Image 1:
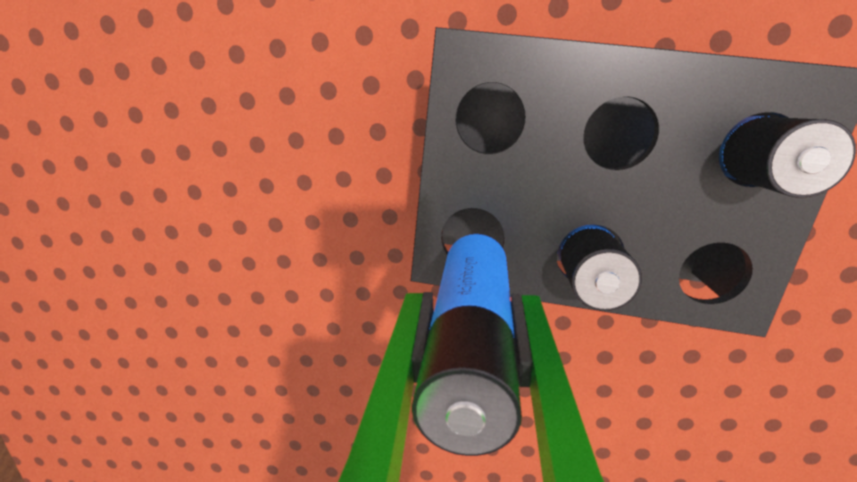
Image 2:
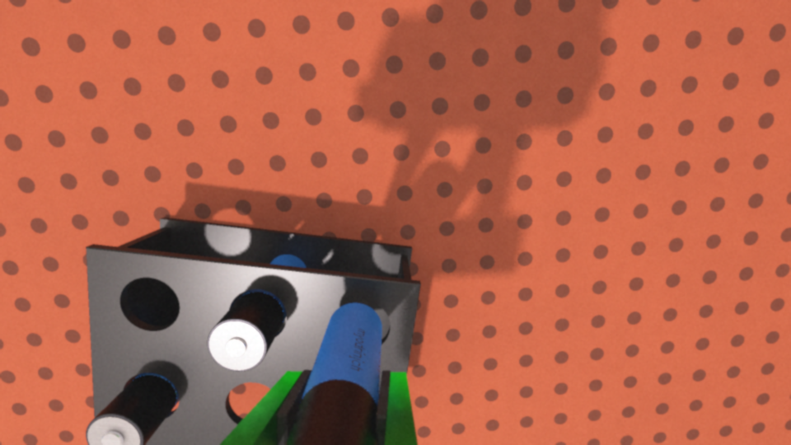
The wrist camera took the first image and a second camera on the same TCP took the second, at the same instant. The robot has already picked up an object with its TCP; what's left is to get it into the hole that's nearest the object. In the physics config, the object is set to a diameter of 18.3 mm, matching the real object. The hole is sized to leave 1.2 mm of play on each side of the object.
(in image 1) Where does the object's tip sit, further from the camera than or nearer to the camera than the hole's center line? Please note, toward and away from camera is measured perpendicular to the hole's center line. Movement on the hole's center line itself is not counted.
further
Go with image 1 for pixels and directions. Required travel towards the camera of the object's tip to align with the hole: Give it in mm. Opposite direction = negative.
4.4
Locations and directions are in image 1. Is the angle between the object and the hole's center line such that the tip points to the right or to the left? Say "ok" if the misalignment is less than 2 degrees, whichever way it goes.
ok
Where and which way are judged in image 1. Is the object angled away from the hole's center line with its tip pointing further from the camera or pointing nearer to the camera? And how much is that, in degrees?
nearer, 2.0 degrees
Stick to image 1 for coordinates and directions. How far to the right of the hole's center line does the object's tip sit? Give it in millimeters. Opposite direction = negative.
2.2
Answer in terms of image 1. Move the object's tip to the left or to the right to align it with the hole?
left
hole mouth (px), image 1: [472, 238]
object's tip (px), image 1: [476, 261]
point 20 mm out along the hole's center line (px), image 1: [469, 260]
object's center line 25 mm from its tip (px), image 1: [473, 300]
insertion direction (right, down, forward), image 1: [0.14, -0.31, 0.94]
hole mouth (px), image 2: [362, 326]
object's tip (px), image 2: [355, 327]
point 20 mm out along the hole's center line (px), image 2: [358, 357]
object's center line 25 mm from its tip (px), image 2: [347, 368]
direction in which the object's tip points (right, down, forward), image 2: [-0.02, -0.19, 0.98]
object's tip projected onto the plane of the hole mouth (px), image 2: [357, 315]
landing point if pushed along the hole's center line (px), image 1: [477, 251]
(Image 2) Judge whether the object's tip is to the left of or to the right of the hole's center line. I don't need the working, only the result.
left
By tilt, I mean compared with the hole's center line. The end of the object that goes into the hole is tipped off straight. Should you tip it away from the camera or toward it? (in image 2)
toward
